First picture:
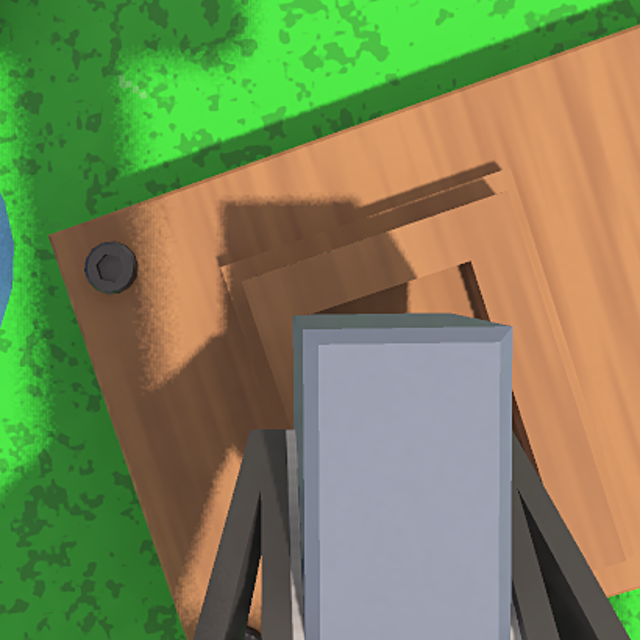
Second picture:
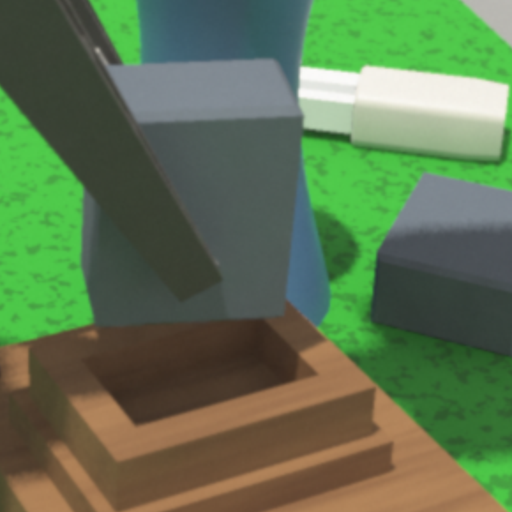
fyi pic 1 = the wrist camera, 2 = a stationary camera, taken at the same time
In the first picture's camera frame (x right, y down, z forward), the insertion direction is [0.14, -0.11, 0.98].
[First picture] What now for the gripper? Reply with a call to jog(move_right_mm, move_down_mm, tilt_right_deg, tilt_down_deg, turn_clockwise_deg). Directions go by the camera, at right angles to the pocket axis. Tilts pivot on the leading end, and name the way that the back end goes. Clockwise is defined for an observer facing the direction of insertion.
jog(6.0, -1.7, -2, 1, -18)
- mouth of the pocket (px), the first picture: (432, 419)
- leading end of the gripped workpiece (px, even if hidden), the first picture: (369, 447)
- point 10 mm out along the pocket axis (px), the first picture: (442, 434)
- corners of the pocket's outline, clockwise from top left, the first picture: (309, 314), (470, 260), (556, 525), (395, 573)
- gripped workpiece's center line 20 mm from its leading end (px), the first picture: (392, 484)
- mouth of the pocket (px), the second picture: (199, 366)
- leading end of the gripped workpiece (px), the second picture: (179, 295)
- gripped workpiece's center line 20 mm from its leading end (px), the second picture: (188, 161)
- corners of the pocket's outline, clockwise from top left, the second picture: (80, 359), (256, 311), (319, 374), (135, 427)
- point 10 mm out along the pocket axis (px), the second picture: (202, 300)
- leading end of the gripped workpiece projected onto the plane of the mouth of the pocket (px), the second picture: (178, 340)
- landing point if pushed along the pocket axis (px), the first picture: (366, 436)
